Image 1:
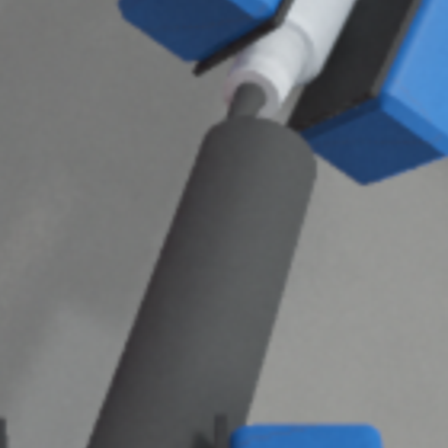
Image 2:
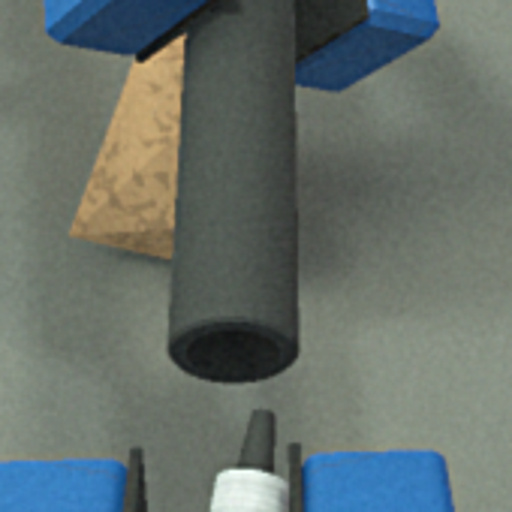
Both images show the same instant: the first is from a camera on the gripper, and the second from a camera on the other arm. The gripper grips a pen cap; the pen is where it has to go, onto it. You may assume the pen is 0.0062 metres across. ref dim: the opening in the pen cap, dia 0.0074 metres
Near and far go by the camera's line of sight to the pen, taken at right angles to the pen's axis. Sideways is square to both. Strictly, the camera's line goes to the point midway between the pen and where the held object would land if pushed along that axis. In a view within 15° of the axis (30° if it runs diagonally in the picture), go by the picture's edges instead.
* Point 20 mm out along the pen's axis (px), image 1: (155, 264)
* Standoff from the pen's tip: 3.7 mm
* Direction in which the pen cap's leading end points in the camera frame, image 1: [0.26, -0.63, 0.74]
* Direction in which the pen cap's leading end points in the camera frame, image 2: [0.01, 0.75, -0.66]

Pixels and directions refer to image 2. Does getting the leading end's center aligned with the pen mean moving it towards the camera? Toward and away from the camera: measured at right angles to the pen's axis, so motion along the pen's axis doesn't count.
No

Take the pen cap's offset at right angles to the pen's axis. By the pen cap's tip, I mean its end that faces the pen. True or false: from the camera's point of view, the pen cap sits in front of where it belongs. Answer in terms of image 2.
True
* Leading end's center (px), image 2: (233, 353)
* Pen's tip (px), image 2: (263, 413)
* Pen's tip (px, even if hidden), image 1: (232, 127)
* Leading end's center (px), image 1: (259, 158)
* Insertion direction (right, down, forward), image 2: [-0.12, 0.79, -0.60]
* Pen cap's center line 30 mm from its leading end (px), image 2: (239, 63)
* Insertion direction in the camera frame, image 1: [0.32, -0.50, 0.80]

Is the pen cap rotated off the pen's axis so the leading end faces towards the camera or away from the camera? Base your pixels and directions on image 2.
Towards

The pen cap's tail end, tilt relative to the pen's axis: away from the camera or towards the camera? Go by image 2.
Away

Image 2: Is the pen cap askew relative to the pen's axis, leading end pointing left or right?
Right

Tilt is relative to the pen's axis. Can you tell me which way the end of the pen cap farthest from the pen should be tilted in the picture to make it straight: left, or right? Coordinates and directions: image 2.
Right
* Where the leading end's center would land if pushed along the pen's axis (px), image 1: (271, 135)
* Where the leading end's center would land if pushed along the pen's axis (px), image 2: (226, 398)

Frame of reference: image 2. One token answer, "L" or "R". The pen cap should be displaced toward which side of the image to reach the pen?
R
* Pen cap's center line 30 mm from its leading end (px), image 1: (165, 442)
